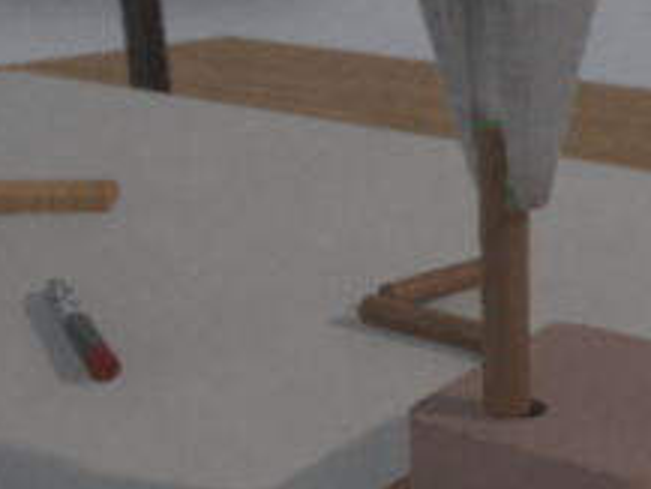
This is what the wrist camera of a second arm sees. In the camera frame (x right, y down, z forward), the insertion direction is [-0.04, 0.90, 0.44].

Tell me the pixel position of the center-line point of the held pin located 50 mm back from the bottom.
(503, 186)
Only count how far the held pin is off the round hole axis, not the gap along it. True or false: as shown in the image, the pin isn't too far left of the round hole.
False
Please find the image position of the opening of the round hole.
(523, 408)
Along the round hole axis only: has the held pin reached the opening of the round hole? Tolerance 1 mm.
Yes
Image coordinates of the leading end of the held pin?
(507, 411)
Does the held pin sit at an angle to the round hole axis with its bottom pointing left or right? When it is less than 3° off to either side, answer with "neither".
neither
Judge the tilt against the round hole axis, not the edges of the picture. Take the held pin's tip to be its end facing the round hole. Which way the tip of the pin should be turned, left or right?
It should be turned to the left.
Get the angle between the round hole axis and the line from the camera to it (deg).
65°
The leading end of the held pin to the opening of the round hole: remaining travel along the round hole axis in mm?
0.4 mm
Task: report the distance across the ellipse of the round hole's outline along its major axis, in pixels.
48 px
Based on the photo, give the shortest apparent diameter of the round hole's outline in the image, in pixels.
20 px
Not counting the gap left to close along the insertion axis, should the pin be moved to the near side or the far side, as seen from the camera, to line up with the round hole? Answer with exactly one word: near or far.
far
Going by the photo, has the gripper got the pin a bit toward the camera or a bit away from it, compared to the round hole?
A bit toward the camera, 2.5 mm.
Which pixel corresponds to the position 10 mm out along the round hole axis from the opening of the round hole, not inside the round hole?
(523, 367)
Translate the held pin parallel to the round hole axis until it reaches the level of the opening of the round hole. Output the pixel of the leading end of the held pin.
(506, 412)
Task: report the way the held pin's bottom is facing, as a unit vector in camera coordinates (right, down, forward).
[-0.01, 0.92, 0.40]
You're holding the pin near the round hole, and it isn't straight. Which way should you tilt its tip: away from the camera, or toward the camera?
away
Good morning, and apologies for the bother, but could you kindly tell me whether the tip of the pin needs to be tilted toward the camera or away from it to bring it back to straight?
Away
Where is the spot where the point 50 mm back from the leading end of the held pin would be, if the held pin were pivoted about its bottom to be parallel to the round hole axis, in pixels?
(509, 189)
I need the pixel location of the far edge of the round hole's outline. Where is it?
(523, 398)
